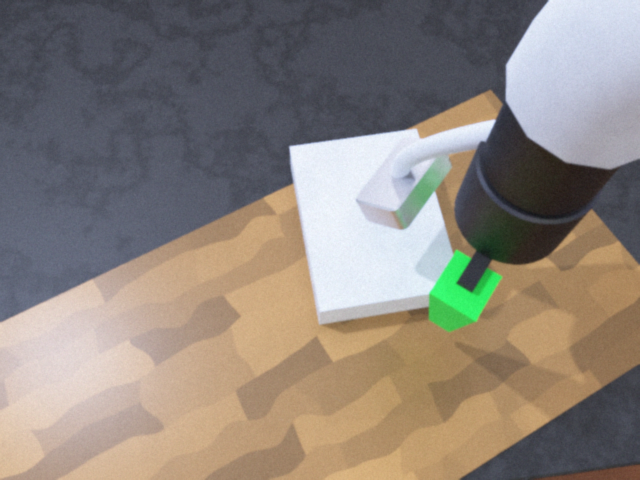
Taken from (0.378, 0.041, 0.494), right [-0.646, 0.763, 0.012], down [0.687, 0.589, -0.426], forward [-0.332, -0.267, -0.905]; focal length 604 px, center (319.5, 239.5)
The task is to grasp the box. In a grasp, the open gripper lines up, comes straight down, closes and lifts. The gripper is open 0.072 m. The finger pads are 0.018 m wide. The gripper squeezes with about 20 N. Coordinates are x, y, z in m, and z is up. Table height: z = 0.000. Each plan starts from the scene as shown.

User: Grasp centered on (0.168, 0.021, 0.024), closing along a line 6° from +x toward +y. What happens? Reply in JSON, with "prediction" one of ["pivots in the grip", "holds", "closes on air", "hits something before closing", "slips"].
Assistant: {"prediction": "slips"}

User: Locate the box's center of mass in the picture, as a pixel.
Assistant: (369, 222)

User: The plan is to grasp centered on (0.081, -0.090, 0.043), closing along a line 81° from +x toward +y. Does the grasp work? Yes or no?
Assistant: No
